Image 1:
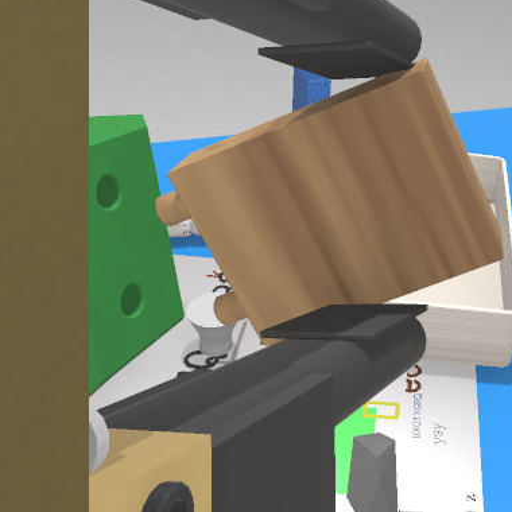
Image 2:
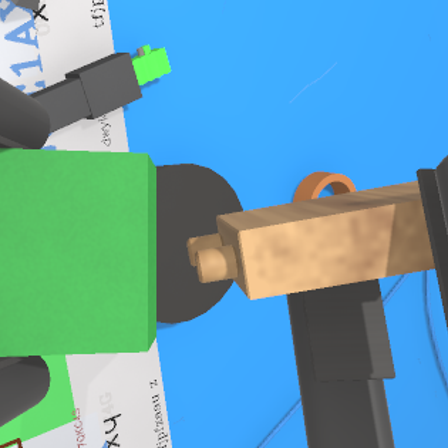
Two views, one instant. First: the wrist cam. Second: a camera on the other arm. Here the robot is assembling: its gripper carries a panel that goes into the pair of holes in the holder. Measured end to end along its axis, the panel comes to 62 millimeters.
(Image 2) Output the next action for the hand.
Swing the panel's rear end 10 degrees down in the image and 18 degrees away from the camera, pivoting on its tip. Roll it 5 degrees clockwise, as seen from its rear end. Shift the panel 3.4 mm toward the camera. Then guide it straight in.

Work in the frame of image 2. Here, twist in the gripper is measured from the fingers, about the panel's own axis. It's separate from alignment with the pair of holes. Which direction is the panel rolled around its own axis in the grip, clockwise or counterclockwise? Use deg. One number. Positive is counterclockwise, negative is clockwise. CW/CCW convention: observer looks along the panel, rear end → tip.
+22
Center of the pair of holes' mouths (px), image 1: x=121, y=247
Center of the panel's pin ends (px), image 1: x=192, y=263
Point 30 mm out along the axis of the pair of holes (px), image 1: x=249, y=247
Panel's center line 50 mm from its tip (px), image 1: x=410, y=178
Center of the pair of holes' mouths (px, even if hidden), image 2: x=122, y=258
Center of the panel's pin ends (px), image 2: x=192, y=259
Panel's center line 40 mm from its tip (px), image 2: x=381, y=227
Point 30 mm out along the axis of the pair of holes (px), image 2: x=257, y=258
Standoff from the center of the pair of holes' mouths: 16.5 mm
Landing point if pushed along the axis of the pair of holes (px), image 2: x=117, y=259
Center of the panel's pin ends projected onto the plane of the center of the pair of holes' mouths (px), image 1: x=124, y=262

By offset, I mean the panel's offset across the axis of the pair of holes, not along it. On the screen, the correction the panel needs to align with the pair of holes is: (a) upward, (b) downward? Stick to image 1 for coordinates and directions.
(a) upward

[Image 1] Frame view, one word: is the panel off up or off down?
down
